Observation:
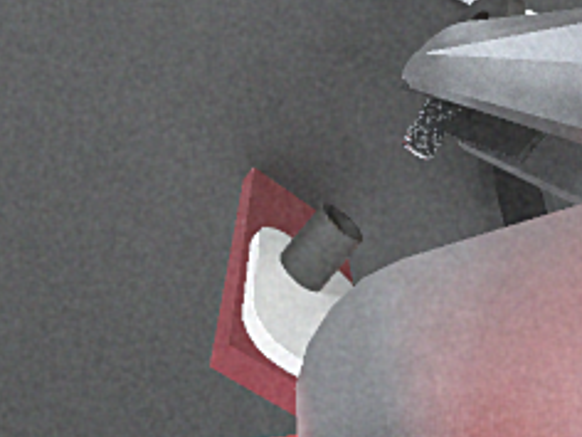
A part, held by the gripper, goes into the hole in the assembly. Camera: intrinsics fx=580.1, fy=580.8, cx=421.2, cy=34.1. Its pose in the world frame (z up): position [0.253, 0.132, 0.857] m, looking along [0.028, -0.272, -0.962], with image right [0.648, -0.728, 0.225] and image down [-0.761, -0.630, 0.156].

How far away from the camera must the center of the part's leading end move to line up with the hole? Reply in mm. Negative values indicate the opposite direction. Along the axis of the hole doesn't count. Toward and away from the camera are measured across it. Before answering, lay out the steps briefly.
Tip at [416, 150], hole at [342, 221]
Gap along the axis ≈ 23.9 mm
Pushed straight in, it lands at [359, 217]
Its miss has a component of 14.2 px farther from the camera
Scale that way ≈ 1.11 px/mm
Offset = 14.2 / 1.11 = 12.8 mm
Answer: -12.8
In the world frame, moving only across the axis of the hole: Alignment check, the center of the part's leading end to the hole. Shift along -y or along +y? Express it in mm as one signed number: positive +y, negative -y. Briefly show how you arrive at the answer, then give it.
Move right ≈ -2.7 mm, along [0.00, -0.93, 0.38]
Move farther from the camera ≈ -12.9 mm, along [0.00, -0.38, -0.93]
y: -2.7 × -0.93 + -12.9 × -0.38 = 7.4 mm
Answer: 7.4
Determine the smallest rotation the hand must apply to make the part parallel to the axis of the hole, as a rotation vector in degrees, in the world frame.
[0, 0, -11]
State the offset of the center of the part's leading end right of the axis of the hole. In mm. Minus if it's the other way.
2.7
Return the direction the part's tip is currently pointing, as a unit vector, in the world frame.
[-0.98, -0.19, 0.00]
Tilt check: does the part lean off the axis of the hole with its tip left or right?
right
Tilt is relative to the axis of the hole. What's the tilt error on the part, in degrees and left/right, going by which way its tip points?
10° right
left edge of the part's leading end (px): [401, 141]
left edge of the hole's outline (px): [326, 207]
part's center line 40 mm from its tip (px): [490, 24]
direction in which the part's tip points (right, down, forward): [-0.50, 0.86, 0.03]
